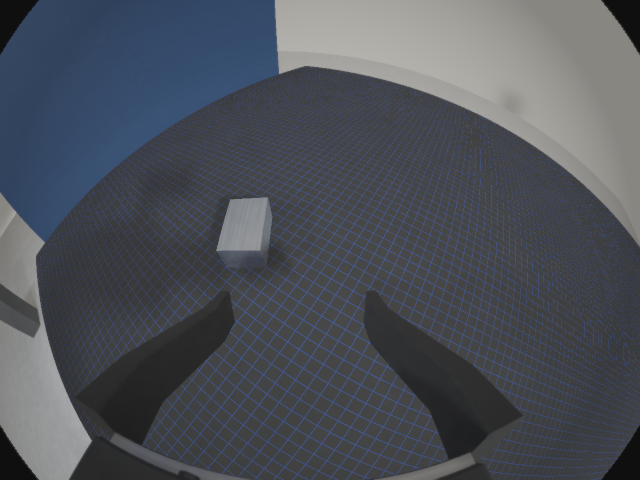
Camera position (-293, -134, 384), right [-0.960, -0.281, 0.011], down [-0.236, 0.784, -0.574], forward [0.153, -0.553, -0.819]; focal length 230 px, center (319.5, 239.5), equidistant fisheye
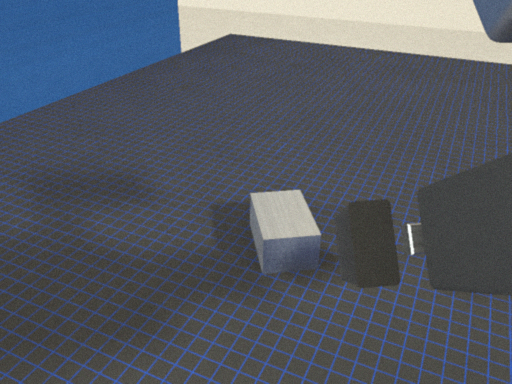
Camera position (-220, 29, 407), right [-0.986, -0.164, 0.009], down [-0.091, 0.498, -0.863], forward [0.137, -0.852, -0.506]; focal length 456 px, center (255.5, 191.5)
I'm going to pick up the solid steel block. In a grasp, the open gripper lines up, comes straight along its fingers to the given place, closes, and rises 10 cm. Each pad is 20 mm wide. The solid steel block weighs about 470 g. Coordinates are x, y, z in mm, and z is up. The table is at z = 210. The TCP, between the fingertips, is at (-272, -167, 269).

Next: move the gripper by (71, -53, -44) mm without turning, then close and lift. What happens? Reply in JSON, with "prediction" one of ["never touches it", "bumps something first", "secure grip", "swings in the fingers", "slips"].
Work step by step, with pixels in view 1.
Open fingertips: (208, 243) and (284, 242)
Their height above the table: 15 mm
Way in: clear.
The fingers overlap it by 20 mm from their tips.
Width at the pads: 37 mm
Once gripped, the pads press on it head-on.
Weight: about 470 g
Center of mass: (247, 231)
The pads can hold that.
Answer: {"prediction": "secure grip"}

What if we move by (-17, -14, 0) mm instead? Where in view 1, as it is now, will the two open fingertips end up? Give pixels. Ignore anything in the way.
(270, 295) and (399, 292)

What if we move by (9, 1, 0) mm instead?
(217, 302) and (347, 304)

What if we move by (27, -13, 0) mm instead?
(204, 273) and (322, 274)

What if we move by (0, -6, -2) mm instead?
(237, 299) and (366, 299)

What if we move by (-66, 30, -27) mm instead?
(331, 399) and (442, 383)

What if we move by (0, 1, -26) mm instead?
(245, 321) and (356, 321)

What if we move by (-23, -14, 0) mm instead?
(279, 298) and (408, 294)

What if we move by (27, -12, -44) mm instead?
(227, 299) and (321, 301)
